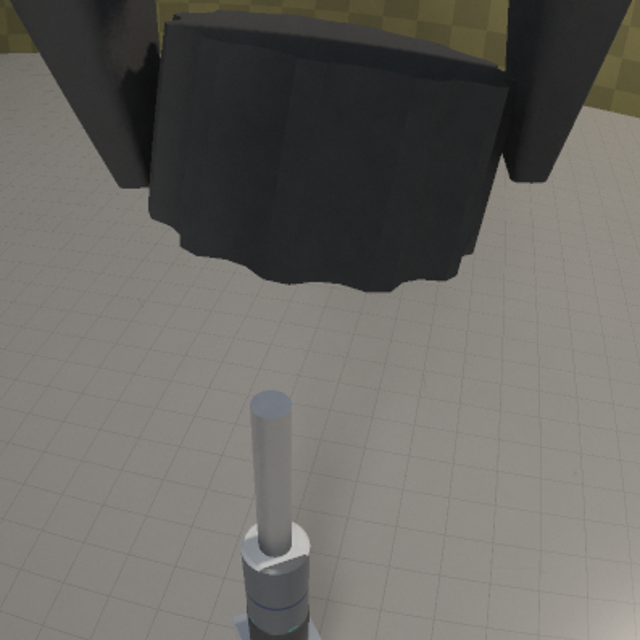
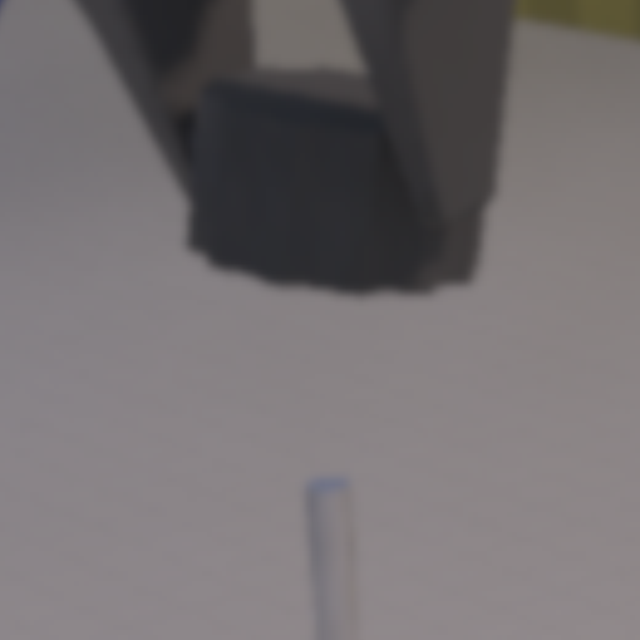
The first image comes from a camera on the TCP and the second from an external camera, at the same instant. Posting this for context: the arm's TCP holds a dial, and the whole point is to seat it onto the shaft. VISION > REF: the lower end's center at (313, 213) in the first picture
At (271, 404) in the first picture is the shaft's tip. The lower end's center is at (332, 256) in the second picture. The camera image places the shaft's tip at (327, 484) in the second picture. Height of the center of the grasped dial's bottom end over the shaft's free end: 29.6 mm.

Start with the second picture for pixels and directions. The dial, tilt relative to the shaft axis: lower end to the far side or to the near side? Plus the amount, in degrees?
0 degrees

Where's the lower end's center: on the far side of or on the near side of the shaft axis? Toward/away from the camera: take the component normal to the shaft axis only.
Near side

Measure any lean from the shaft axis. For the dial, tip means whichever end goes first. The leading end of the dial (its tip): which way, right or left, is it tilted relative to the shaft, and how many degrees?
Left, 9°

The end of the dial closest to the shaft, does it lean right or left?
It leans left.
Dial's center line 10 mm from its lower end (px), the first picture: (329, 123)
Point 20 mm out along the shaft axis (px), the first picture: (269, 278)
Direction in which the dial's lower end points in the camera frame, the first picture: [-0.20, 0.80, 0.56]
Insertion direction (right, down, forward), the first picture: [-0.08, 0.74, 0.67]
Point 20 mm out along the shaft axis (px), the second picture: (316, 326)
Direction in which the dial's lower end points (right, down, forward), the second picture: [-0.08, 0.94, 0.34]
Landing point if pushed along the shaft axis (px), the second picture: (348, 493)
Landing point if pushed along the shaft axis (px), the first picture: (305, 413)
